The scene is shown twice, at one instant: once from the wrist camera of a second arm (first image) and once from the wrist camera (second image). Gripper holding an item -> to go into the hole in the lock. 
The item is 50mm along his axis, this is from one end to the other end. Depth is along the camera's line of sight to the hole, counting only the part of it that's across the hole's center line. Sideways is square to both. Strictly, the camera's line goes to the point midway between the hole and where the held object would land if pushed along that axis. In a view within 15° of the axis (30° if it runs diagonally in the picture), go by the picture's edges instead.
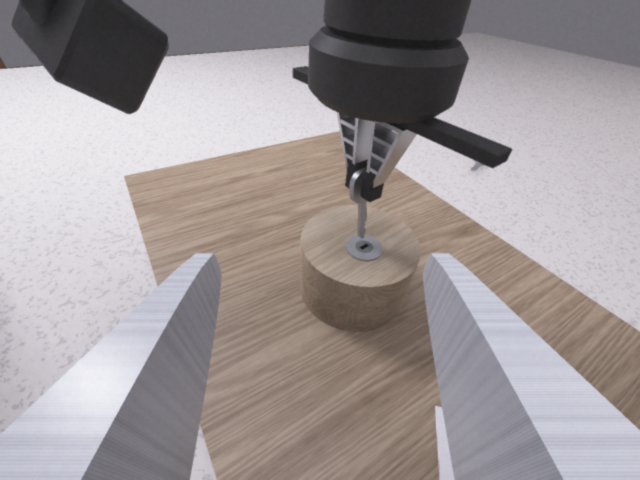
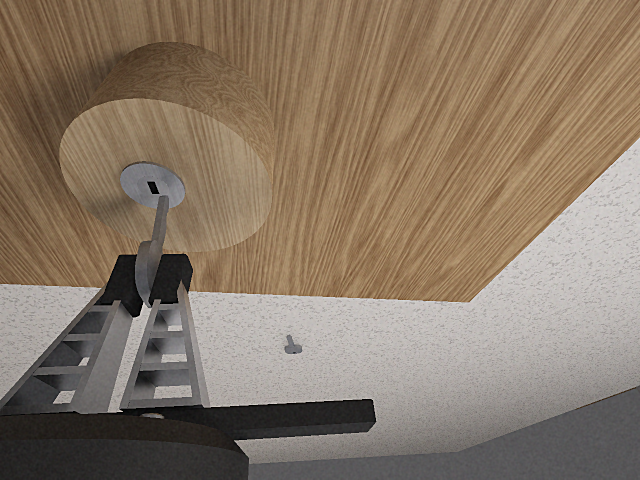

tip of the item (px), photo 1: (361, 237)
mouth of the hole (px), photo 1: (364, 246)
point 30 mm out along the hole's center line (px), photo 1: (371, 210)
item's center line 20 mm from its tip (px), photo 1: (362, 212)
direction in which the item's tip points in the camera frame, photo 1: [0.04, 0.80, 0.60]
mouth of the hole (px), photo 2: (153, 187)
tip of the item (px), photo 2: (165, 197)
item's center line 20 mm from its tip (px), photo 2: (159, 232)
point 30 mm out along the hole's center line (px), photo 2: (132, 243)
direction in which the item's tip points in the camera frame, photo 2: [-0.19, -0.74, 0.64]
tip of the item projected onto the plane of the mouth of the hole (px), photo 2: (167, 191)
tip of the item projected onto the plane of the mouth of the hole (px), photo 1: (360, 241)
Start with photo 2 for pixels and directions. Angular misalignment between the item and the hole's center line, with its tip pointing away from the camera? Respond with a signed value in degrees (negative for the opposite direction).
4.7
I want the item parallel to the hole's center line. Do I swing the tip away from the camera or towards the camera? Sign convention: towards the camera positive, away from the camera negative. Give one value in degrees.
4.7
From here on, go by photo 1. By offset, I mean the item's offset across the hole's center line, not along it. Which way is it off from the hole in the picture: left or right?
Left
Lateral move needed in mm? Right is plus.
2.9 mm
